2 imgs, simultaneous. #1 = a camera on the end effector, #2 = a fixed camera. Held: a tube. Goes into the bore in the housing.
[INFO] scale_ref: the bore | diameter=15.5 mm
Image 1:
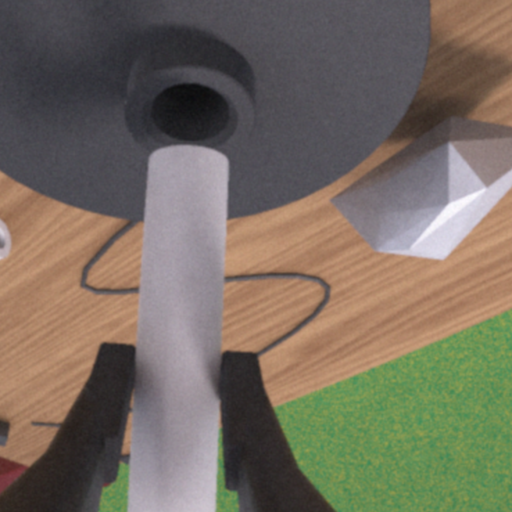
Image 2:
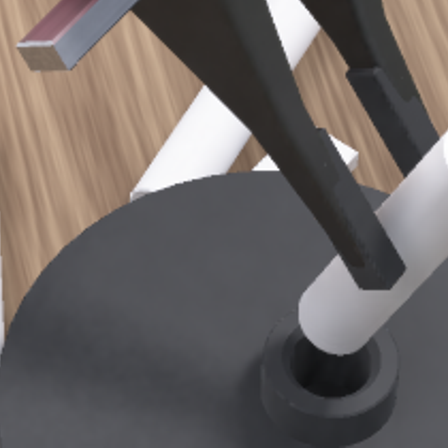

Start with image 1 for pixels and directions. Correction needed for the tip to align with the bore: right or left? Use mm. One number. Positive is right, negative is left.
-0.4
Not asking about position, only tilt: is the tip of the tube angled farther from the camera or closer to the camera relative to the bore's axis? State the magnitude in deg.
closer, 21°
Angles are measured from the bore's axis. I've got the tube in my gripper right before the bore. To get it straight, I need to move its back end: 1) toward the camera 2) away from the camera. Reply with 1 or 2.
1
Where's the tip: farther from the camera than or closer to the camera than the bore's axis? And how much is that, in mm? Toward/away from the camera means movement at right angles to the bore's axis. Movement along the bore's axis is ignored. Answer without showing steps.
closer, 0.3 mm
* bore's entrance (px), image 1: (189, 118)
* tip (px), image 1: (188, 161)
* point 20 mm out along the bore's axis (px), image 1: (184, 194)
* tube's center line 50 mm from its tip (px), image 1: (174, 441)
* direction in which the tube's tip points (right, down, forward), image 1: [0.04, -0.97, 0.24]
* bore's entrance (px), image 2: (331, 358)
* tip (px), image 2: (334, 317)
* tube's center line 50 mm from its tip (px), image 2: (437, 205)
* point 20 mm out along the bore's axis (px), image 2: (337, 293)
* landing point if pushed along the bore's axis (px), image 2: (331, 356)
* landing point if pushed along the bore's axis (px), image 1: (191, 117)
